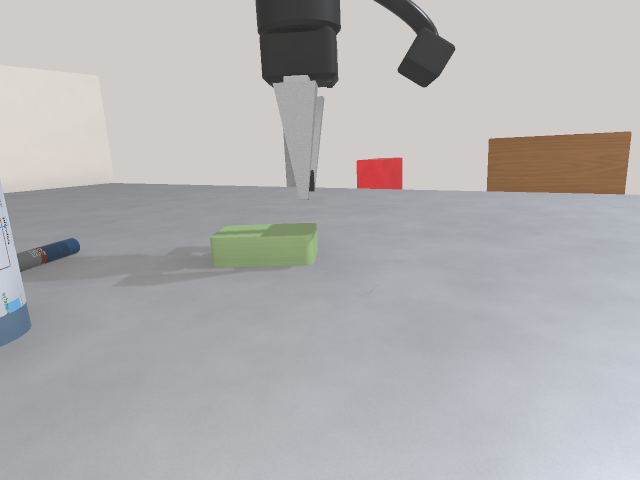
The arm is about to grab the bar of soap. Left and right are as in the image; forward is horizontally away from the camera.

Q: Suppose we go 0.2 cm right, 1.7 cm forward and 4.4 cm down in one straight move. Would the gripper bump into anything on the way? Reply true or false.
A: true
